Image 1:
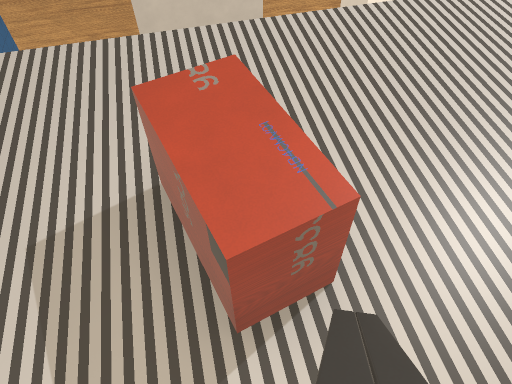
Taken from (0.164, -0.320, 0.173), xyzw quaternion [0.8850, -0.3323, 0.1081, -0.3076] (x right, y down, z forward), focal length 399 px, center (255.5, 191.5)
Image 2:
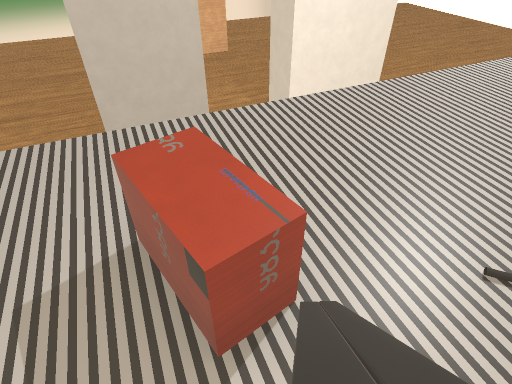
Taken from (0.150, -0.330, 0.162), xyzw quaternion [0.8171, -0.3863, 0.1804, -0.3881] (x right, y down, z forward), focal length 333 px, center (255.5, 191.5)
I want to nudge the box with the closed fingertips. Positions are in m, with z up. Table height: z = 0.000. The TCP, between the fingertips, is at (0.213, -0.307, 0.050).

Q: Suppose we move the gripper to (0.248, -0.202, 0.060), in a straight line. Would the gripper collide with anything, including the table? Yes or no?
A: Yes
